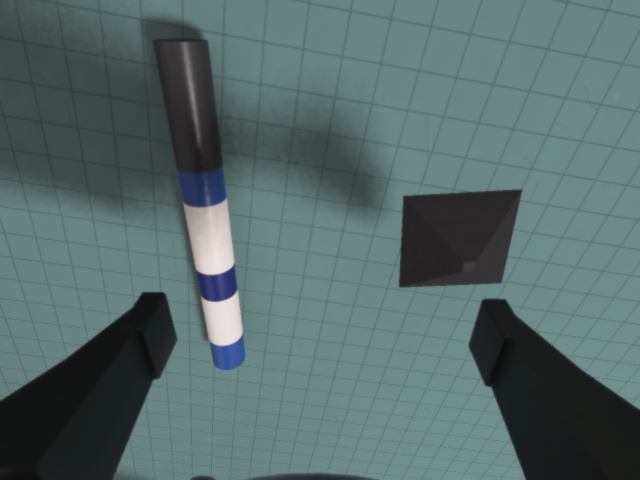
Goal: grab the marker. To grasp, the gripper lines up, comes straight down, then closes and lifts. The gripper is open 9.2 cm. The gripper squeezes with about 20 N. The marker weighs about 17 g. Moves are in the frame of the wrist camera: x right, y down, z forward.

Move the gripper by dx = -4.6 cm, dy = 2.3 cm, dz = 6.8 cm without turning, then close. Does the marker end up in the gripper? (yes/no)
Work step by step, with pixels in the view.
Open fingertips: (132, 334) and (321, 338)
Their height above the table: 0.7 cm
Way in: clear.
The fingers overlap it by 0.9 cm from their tips.
Width at the pads: 1.5 cm
Once gripped, the pads press on it head-on.
Weight: about 17 g
Center of mass: (210, 235), 5.8 cm horizontally from the middle of where it's gripped
The pads can hold that.
Answer: yes

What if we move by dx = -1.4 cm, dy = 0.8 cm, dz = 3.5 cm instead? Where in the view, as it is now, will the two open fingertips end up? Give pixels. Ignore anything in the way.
(171, 318) and (402, 322)

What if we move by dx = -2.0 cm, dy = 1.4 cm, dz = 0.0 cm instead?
(108, 364) and (409, 370)

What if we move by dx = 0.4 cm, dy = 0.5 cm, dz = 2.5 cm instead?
(209, 315) and (456, 320)

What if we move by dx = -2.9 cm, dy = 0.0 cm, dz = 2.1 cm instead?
(115, 305) and (370, 310)

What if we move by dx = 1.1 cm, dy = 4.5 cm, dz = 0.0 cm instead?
(209, 462) and (511, 469)

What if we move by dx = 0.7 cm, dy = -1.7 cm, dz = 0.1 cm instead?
(197, 261) and (496, 266)

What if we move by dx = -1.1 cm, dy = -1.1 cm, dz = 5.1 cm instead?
(192, 268) and (401, 272)
